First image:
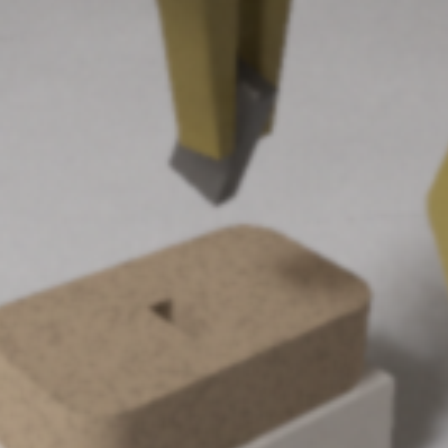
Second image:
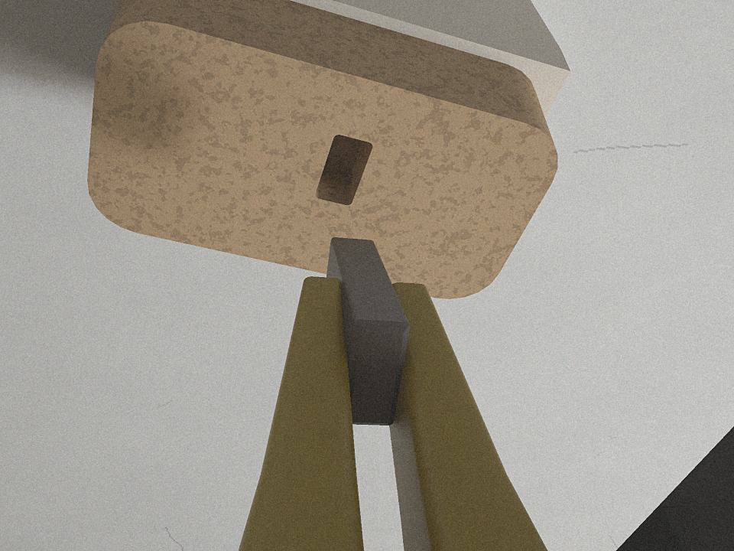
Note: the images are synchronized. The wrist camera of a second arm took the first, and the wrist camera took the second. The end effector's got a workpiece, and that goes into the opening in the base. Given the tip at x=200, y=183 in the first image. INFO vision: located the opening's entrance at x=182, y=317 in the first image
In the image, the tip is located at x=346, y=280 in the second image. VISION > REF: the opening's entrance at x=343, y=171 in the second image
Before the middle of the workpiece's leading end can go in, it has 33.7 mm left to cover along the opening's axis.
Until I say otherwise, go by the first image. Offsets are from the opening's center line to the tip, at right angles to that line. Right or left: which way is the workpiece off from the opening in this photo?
It's off to the right.
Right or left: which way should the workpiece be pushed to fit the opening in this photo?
It should be pushed to the left.
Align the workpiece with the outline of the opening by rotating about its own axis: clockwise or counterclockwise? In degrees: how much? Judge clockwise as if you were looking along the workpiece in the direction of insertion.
Clockwise, 8°
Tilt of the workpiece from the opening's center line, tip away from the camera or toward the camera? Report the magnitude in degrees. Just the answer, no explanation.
Away, 17°
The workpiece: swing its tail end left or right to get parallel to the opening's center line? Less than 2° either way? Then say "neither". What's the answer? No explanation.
Left
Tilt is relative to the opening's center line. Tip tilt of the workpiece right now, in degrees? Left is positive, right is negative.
+13°
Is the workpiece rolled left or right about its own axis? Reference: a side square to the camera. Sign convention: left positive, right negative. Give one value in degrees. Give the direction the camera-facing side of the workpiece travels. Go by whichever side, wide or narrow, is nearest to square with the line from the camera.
30
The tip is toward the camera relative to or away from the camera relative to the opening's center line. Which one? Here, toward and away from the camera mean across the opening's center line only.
Toward
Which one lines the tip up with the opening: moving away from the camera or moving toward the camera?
Away
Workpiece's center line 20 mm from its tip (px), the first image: x=228, y=110
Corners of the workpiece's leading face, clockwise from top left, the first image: x=170, y=167, x=187, y=159, x=231, y=198, x=214, y=207
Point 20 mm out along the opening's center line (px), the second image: x=342, y=238
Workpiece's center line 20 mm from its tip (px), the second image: x=364, y=338
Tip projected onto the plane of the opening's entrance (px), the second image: x=347, y=158
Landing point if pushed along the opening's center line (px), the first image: x=191, y=323
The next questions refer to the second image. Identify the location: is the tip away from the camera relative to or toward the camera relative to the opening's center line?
Toward
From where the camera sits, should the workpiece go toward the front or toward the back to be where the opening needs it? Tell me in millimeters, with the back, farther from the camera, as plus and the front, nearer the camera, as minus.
+2.9 mm
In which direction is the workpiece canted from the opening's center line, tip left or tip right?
Left
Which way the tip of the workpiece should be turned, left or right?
It should be turned to the right.
